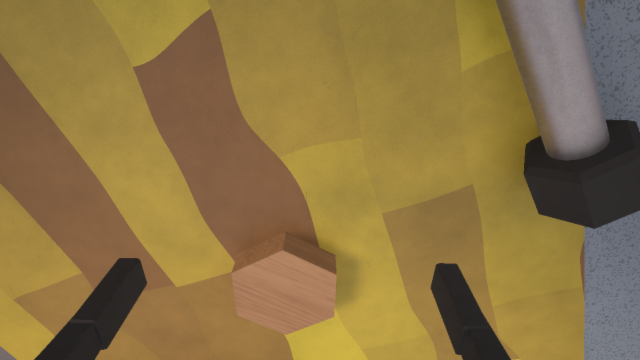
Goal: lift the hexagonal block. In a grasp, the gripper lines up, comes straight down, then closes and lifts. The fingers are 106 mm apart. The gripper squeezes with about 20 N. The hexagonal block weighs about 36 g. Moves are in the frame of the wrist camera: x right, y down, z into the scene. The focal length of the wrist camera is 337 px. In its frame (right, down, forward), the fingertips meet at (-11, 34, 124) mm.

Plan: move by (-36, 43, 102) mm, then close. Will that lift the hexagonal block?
No.

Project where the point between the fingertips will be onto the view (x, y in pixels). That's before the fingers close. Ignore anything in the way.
(248, 295)

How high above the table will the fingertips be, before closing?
6 mm

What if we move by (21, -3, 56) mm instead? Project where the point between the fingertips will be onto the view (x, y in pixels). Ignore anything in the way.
(338, 239)

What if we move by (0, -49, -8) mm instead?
(286, 137)
